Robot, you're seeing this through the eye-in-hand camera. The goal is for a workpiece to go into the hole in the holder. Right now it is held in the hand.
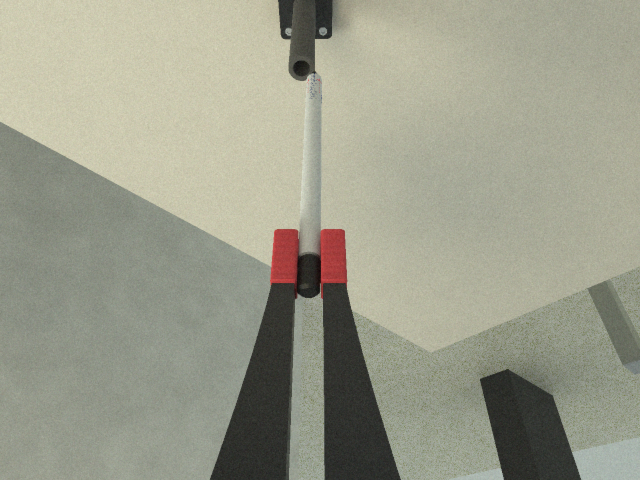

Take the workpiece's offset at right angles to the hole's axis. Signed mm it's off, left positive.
-6 mm
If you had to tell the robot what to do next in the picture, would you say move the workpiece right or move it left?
I'd say move it left.
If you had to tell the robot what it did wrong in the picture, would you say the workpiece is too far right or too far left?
I'd say it's too far right.
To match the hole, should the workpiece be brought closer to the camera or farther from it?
Closer
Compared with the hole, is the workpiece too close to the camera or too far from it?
Too far
